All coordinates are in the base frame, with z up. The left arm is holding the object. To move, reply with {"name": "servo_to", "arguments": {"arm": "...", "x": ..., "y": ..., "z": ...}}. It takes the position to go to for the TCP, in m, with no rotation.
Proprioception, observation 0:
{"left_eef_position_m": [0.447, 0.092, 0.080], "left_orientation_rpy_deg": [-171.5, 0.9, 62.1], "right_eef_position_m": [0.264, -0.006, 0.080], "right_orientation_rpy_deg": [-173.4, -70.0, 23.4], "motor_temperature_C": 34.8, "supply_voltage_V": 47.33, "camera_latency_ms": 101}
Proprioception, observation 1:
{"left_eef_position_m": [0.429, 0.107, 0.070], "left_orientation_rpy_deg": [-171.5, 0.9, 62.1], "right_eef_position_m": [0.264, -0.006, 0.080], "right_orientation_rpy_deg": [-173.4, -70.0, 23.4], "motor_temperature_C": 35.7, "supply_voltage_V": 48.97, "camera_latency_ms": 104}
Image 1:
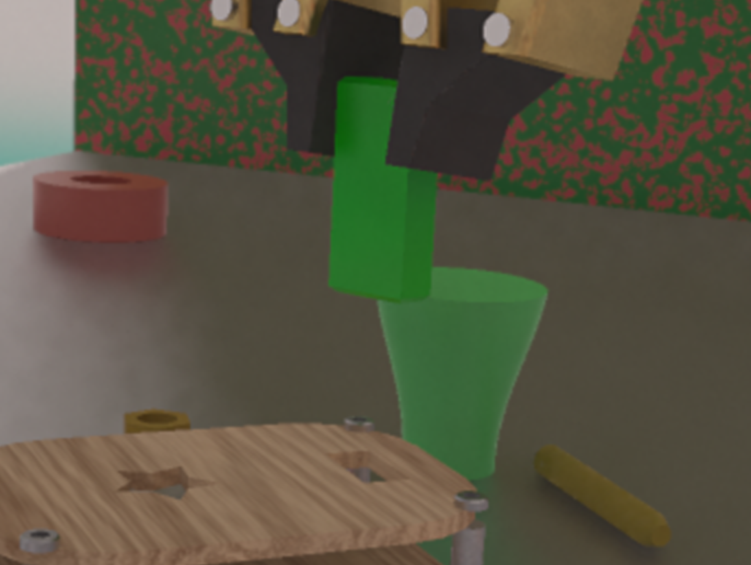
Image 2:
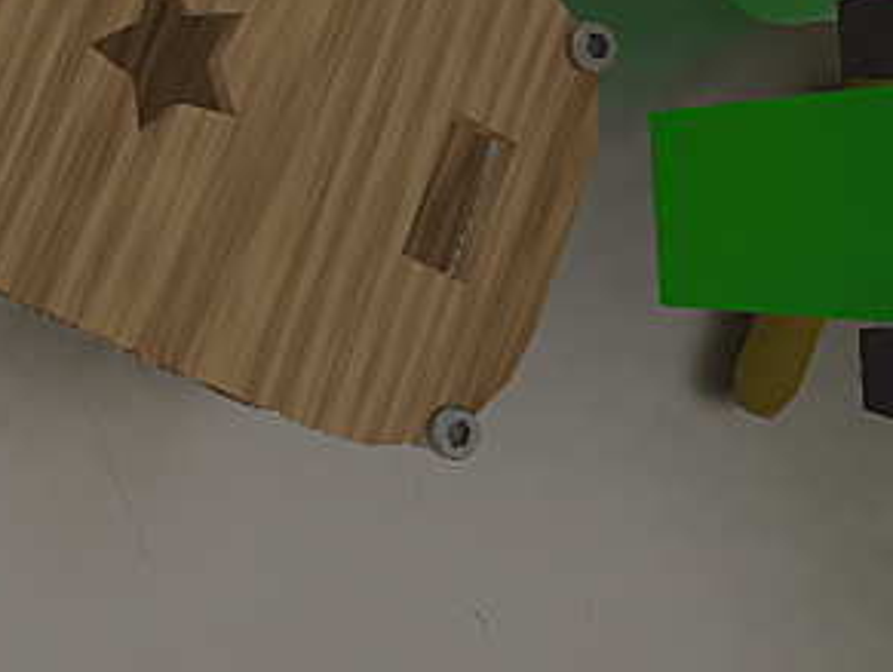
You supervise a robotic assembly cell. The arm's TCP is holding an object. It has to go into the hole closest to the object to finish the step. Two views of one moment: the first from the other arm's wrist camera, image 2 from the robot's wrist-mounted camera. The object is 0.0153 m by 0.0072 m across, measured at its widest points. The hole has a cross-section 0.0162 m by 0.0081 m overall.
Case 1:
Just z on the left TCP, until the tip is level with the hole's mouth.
{"name": "servo_to", "arguments": {"arm": "left", "x": 0.429, "y": 0.107, "z": 0.041}}
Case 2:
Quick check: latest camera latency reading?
104 ms
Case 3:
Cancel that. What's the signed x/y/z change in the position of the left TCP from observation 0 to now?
[-0.018, 0.015, -0.010]
